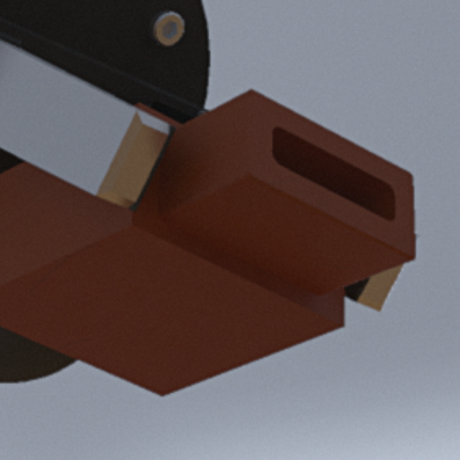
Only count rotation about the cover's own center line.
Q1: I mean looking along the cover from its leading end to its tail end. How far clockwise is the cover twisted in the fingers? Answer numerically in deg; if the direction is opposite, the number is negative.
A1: 4
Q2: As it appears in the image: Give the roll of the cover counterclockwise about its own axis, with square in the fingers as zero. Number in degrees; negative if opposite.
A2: -4
